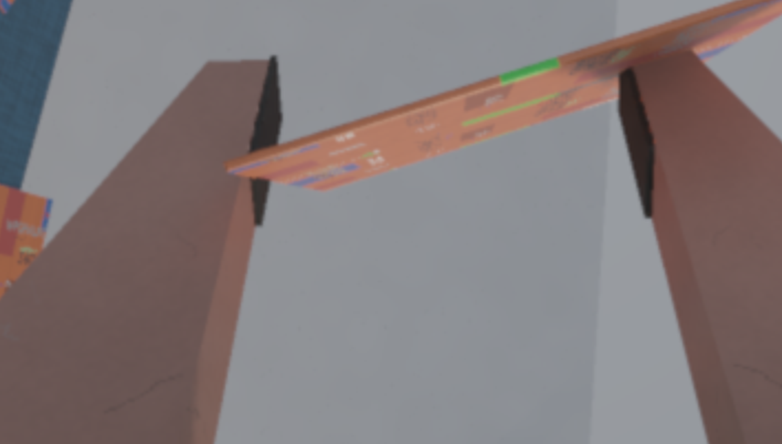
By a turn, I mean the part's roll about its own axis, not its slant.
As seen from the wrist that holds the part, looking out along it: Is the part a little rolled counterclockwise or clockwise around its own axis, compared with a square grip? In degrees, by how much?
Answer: counterclockwise, 16 deg
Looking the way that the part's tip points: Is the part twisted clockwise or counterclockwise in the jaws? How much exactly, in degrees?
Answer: counterclockwise, 16 deg
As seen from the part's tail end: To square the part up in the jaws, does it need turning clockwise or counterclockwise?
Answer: clockwise
